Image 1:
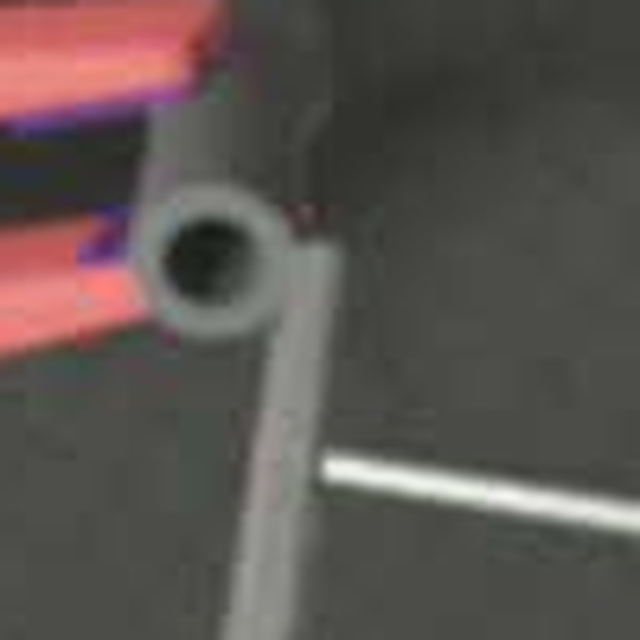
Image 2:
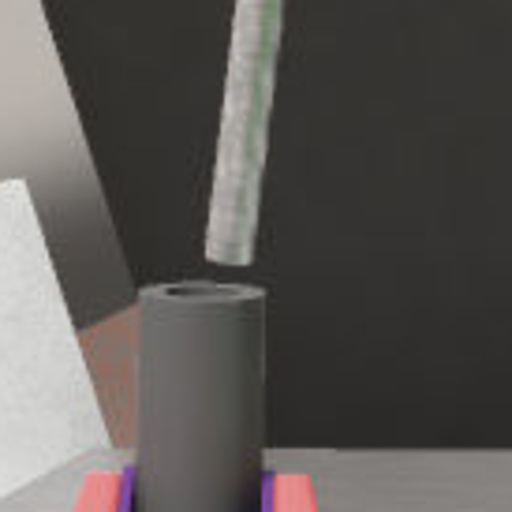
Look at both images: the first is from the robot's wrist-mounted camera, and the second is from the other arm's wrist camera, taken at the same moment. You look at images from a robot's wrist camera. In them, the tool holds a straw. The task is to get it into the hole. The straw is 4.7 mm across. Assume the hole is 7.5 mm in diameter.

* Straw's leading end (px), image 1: (318, 271)
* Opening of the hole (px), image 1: (211, 262)
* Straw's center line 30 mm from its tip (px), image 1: (279, 540)
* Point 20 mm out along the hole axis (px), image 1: (192, 397)
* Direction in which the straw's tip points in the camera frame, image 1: [0.06, -0.45, 0.89]
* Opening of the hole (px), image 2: (202, 291)
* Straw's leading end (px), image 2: (228, 258)
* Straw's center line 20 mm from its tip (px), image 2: (253, 59)
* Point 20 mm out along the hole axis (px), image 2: (205, 80)
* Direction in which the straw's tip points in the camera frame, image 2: [-0.13, 0.99, 0.07]
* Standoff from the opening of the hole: 2 mm
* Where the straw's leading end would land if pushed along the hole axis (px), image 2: (227, 281)
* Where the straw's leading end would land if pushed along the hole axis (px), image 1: (319, 257)

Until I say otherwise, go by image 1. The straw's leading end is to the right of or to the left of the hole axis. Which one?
Right

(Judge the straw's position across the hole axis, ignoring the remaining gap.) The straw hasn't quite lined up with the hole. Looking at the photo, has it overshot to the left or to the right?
It has overshot to the right.

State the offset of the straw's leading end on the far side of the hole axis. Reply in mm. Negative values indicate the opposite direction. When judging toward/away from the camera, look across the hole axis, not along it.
-1

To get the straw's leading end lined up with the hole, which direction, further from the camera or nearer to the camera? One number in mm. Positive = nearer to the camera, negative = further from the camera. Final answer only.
-1

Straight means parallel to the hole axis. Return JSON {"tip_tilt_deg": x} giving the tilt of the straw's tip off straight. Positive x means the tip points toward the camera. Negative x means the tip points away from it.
{"tip_tilt_deg": 8.0}

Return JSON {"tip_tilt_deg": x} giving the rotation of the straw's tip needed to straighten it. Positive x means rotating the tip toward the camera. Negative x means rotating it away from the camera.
{"tip_tilt_deg": -8.0}

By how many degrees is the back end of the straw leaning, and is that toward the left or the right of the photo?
2.0°, toward the left.

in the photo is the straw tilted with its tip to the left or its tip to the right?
right

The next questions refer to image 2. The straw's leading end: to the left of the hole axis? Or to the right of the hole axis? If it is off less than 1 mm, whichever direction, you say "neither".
Right

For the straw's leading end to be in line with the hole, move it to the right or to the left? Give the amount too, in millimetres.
Left, 2 mm
